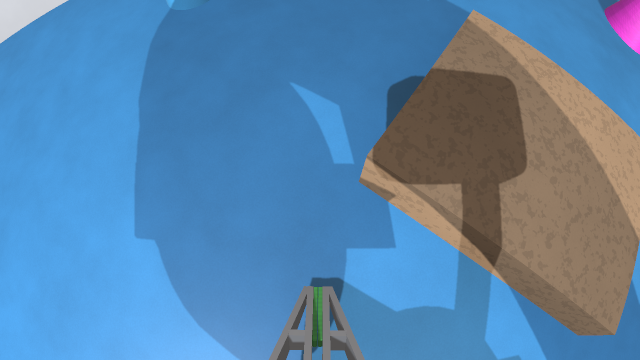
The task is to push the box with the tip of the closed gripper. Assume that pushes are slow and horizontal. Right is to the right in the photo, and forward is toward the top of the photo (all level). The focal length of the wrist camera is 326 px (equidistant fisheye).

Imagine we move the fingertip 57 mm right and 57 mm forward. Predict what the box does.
It slides, and turns clockwise by about 10° (seen from above).

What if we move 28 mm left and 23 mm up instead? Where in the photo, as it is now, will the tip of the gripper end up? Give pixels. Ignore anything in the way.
(242, 285)

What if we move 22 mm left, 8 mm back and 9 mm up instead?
(263, 307)

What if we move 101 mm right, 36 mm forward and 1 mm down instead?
(511, 208)
